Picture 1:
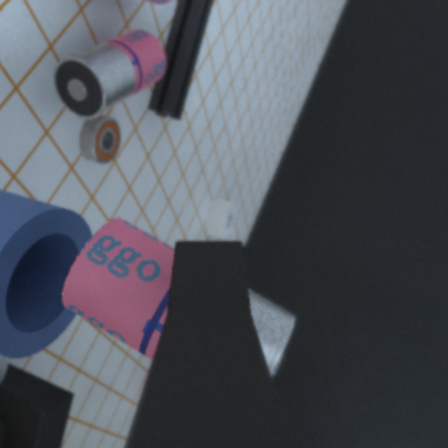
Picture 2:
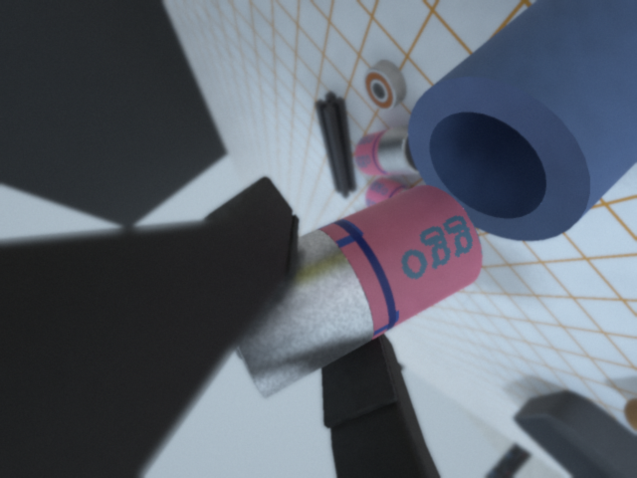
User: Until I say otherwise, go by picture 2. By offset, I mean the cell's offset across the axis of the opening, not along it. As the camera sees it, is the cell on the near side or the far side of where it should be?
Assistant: the far side
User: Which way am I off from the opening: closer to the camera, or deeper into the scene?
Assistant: Deeper into the scene.
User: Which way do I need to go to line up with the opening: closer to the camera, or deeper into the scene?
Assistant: Closer to the camera.
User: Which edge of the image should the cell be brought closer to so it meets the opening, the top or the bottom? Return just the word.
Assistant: top
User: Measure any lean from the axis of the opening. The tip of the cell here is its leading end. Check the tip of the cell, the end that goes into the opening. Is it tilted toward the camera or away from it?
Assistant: Away from it
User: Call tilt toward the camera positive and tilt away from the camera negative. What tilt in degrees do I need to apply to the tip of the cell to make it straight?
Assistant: +10°
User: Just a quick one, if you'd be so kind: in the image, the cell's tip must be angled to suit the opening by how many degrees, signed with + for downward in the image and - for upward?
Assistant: -14°
